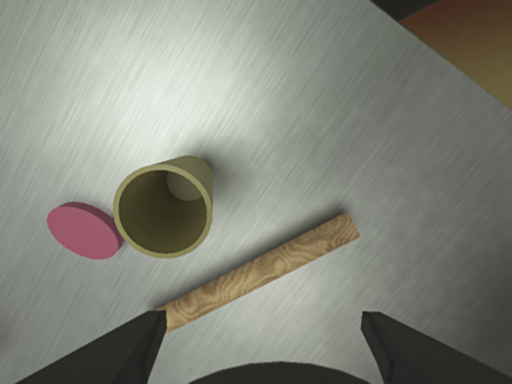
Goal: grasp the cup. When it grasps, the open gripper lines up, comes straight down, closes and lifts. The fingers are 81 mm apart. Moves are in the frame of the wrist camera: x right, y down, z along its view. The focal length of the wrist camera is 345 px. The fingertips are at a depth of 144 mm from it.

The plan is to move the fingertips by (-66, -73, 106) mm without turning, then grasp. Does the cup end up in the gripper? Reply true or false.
true

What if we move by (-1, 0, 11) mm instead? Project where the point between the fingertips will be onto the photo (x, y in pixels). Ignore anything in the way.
(262, 310)

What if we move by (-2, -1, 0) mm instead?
(259, 316)

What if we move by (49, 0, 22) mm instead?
(365, 302)

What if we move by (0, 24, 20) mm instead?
(263, 352)
